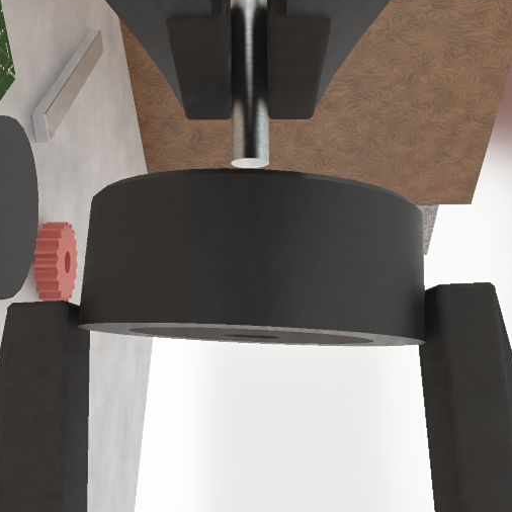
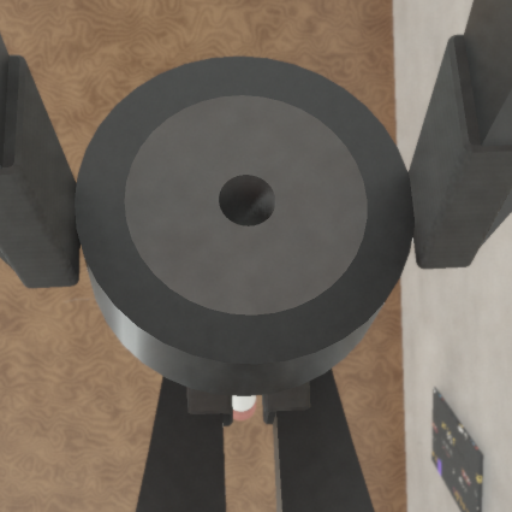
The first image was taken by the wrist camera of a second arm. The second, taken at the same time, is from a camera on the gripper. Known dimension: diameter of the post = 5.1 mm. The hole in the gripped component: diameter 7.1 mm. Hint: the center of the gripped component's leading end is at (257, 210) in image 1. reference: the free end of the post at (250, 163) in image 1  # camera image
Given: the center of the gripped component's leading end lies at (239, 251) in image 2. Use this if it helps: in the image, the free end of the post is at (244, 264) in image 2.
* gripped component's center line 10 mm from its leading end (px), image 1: (253, 287)
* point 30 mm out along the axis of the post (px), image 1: (251, 398)
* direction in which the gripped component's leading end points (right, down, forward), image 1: [0.04, -0.96, 0.28]
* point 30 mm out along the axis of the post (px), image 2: (247, 162)
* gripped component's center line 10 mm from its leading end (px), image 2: (244, 221)
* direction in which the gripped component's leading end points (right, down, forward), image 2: [-0.08, 0.34, 0.94]
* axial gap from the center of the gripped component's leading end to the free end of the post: 7 mm
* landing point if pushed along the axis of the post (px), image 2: (239, 270)
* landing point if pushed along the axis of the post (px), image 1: (256, 161)

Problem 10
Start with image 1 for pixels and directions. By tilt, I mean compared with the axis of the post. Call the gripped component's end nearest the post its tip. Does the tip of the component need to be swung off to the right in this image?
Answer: No.

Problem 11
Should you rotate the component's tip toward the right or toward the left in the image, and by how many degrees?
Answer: Toward the left, 3°

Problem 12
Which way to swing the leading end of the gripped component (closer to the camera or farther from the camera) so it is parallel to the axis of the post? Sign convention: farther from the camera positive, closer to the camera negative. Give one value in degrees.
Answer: -1

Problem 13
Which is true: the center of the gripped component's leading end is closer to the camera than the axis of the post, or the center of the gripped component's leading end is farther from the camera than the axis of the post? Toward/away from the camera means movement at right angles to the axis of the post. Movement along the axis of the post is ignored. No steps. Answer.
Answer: closer

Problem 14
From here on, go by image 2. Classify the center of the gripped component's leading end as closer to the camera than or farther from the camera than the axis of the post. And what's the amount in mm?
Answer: 1 mm closer

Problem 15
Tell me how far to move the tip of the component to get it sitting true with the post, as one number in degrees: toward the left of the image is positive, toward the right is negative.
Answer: -3°
